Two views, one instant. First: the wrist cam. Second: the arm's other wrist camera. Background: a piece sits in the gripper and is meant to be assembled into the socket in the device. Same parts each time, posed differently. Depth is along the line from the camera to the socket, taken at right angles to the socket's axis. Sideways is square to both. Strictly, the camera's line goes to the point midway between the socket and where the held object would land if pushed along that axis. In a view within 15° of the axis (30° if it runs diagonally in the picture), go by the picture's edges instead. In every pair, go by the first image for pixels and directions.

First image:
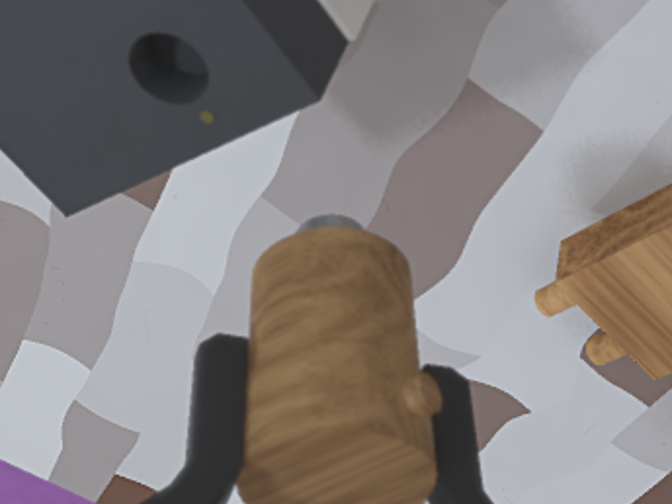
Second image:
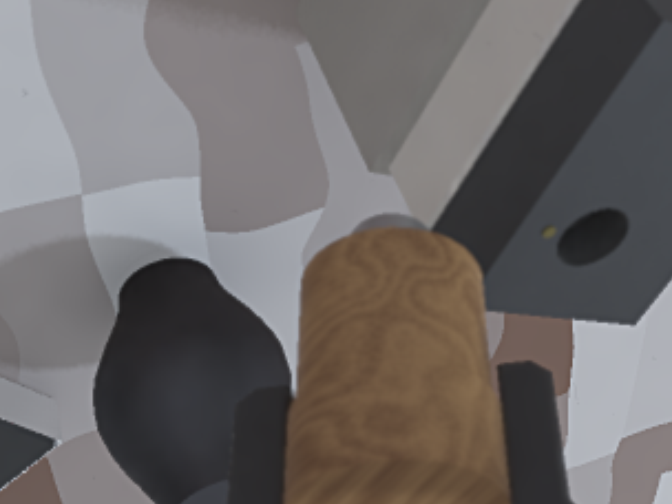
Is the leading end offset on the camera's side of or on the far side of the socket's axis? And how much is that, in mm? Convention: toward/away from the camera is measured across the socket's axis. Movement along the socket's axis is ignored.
Far side, 13 mm

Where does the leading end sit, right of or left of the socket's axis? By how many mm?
Right, 32 mm

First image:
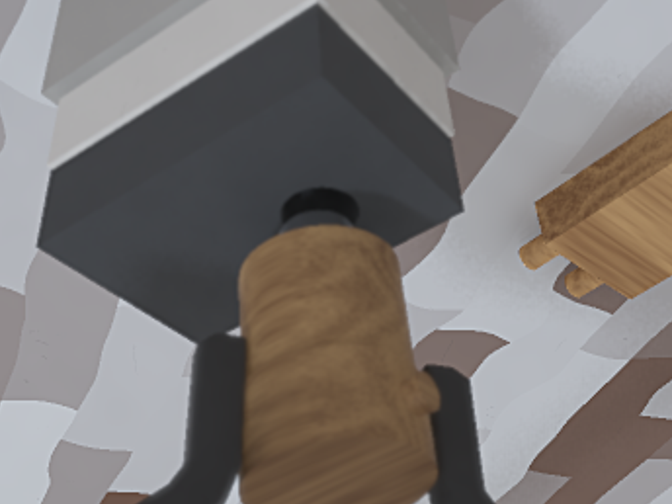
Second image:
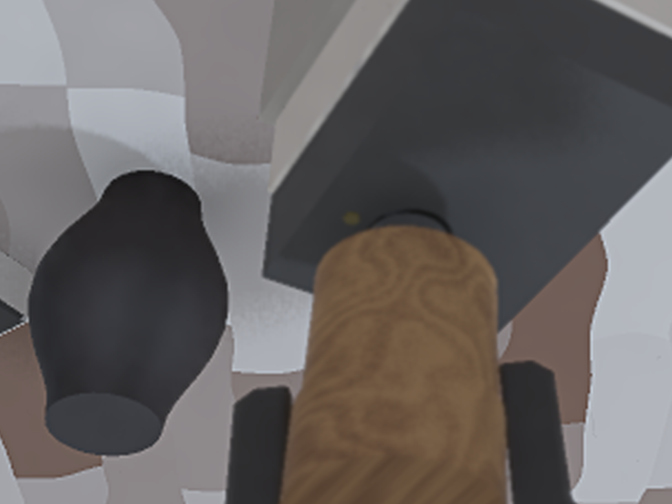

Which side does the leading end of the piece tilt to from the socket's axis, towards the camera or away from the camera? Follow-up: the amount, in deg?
Towards, 1 degree

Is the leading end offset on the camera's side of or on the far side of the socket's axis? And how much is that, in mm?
Far side, 2 mm

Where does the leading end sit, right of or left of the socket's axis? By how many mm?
Left, 1 mm

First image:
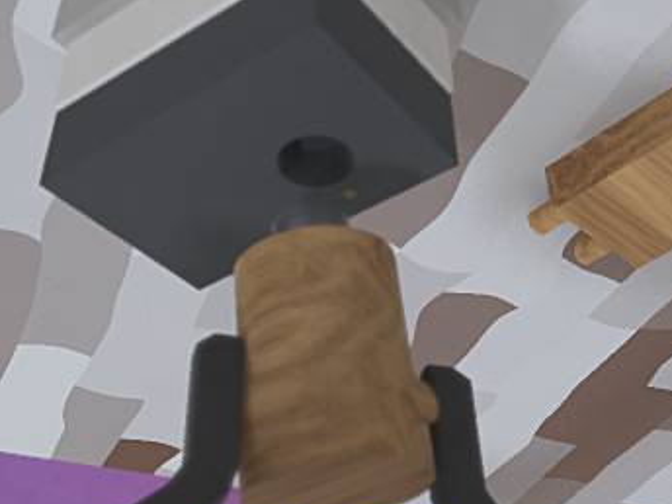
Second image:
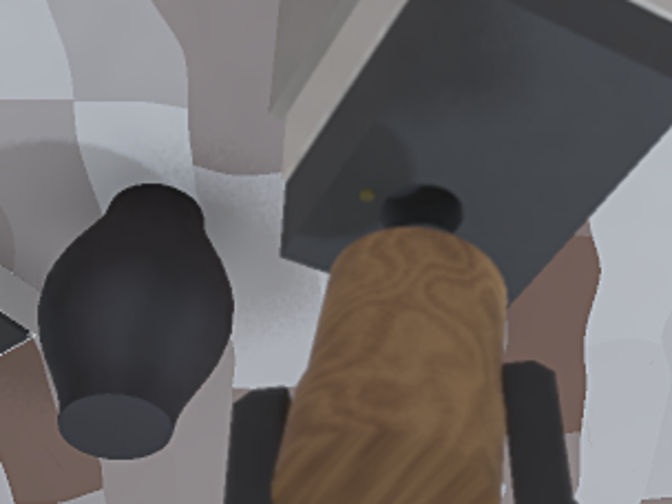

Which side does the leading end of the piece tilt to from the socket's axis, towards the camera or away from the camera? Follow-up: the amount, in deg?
Towards, 7 degrees

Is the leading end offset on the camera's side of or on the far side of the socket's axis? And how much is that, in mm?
Far side, 2 mm

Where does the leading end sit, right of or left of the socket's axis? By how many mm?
Left, 1 mm

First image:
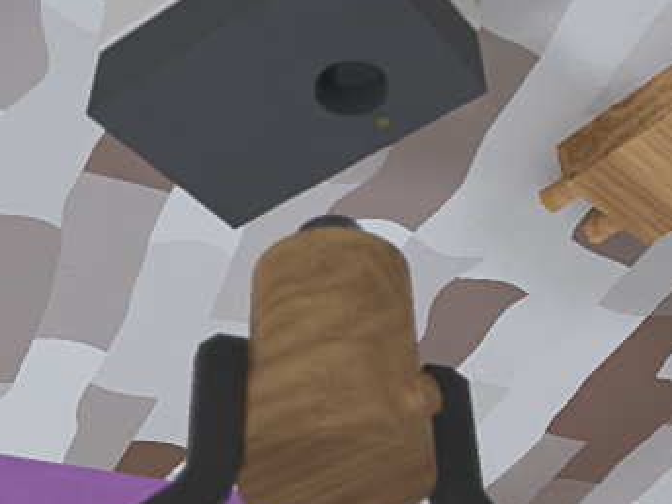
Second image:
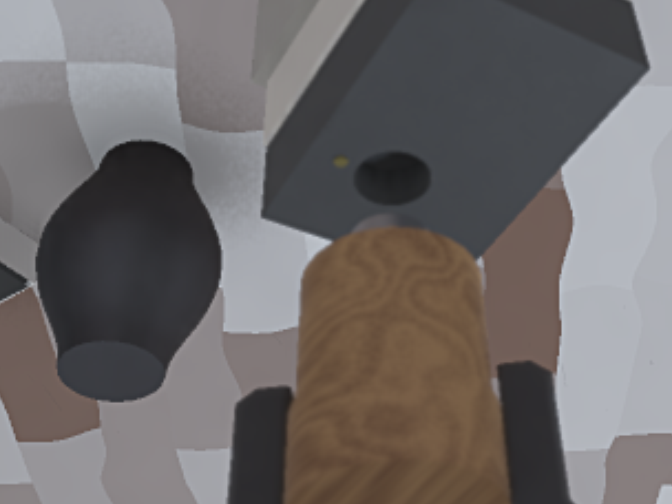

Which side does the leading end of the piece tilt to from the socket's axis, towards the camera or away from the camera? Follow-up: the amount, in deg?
0 degrees

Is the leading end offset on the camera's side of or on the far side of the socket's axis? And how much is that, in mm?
Far side, 10 mm

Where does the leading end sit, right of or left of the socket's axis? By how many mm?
Left, 4 mm

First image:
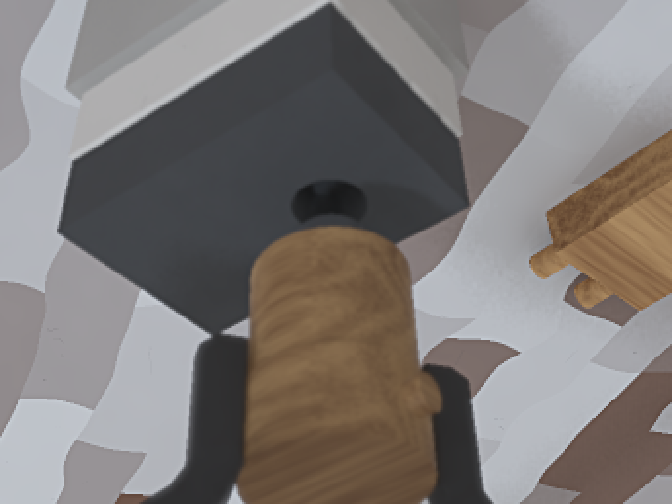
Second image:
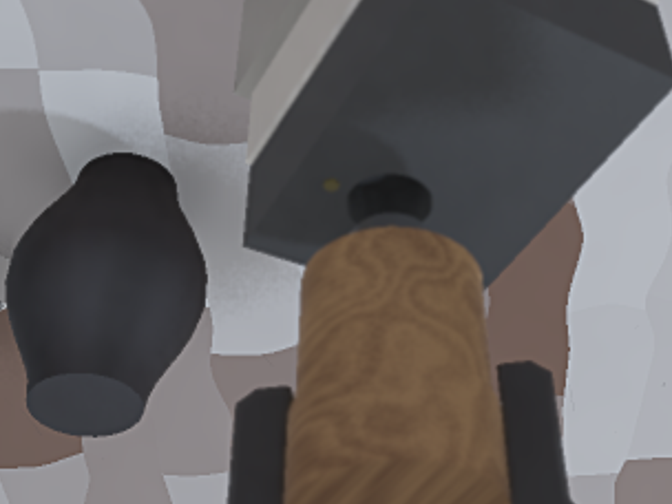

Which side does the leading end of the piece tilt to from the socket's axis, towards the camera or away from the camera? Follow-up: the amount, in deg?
0 degrees

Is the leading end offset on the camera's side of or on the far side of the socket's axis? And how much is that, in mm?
0 mm

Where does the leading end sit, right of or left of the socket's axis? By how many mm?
0 mm
